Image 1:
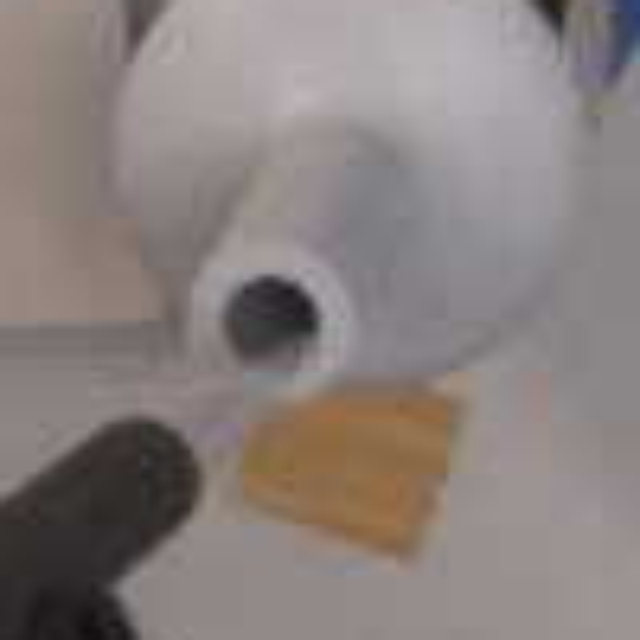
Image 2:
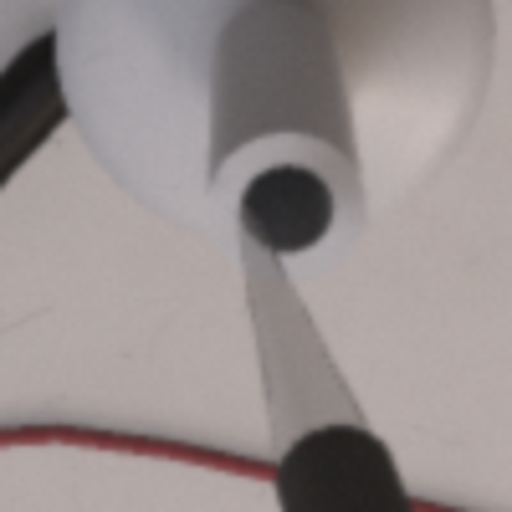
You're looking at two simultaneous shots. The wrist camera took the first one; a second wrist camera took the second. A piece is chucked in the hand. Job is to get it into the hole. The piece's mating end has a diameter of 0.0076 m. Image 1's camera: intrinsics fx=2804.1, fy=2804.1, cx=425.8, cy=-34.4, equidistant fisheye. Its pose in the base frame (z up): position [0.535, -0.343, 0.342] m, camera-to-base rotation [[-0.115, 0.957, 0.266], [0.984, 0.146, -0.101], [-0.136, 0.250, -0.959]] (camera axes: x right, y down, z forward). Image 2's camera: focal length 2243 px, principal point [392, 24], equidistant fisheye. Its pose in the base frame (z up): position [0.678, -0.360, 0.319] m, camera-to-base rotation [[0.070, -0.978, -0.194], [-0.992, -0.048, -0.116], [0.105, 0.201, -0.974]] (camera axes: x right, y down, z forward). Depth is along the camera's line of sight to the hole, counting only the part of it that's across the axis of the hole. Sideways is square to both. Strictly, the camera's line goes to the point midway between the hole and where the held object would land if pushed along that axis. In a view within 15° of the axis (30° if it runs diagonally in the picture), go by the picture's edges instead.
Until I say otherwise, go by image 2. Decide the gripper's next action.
Swing the piece's tail end 8° left and 5° towards the camera, pivoting on its tip. Move the piece 4 mm right and 1 mm away from the camera. Then slide it straight in.
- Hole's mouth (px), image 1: [271, 323]
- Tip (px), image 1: [314, 341]
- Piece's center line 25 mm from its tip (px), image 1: [222, 414]
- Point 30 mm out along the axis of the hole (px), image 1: [208, 451]
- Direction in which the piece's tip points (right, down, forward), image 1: [0.23, -0.08, 0.97]
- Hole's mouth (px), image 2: [287, 209]
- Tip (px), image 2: [242, 211]
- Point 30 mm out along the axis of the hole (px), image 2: [296, 351]
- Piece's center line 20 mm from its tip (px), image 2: [280, 320]
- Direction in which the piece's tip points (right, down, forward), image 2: [-0.21, -0.35, 0.91]
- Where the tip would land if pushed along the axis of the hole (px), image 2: [242, 203]
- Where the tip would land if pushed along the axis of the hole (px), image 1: [317, 334]
